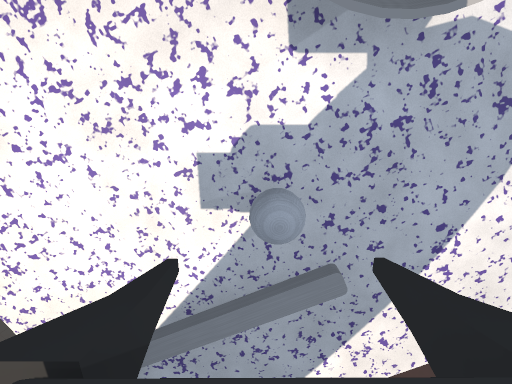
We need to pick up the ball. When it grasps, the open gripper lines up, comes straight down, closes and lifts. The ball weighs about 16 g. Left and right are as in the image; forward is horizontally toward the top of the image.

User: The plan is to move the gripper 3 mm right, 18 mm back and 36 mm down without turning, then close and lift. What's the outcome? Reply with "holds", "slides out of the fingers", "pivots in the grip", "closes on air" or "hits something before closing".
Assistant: closes on air

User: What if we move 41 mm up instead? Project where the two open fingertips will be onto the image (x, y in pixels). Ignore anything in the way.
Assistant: [140, 332] and [430, 330]

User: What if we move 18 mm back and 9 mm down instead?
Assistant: [186, 284] and [361, 283]

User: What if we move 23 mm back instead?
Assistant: [182, 302] and [367, 301]

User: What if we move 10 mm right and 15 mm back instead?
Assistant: [199, 289] and [387, 288]
